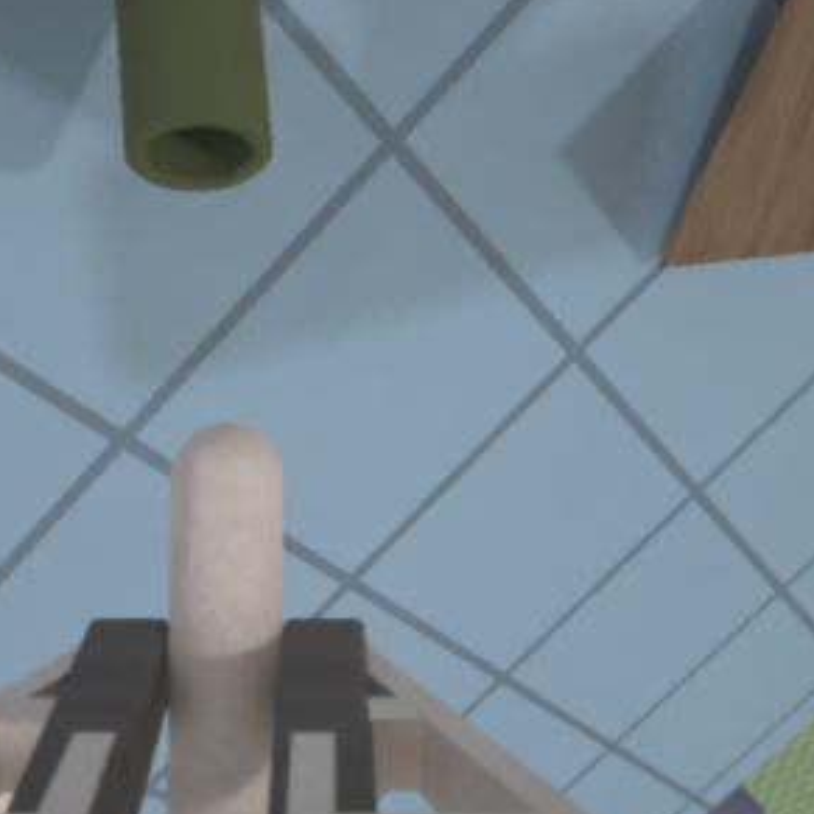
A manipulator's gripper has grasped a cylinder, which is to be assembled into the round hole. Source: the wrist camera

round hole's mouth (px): (199, 157)
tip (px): (227, 424)
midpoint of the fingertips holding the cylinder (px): (228, 652)
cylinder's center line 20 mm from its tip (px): (225, 651)
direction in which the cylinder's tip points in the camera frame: [0.00, -1.00, 0.07]
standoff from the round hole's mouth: 27.4 mm
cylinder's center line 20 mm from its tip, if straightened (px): (244, 650)
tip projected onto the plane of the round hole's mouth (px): (205, 141)
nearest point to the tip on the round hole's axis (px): (220, 433)
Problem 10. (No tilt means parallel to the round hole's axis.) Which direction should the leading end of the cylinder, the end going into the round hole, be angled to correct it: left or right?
left
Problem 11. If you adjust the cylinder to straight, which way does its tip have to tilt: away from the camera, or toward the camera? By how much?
Away from the camera, 8 degrees
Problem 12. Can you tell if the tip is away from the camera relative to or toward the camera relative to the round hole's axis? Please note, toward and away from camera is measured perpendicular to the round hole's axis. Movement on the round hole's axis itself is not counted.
toward
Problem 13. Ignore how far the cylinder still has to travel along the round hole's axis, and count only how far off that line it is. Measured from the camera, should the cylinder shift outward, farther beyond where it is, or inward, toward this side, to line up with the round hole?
Outward
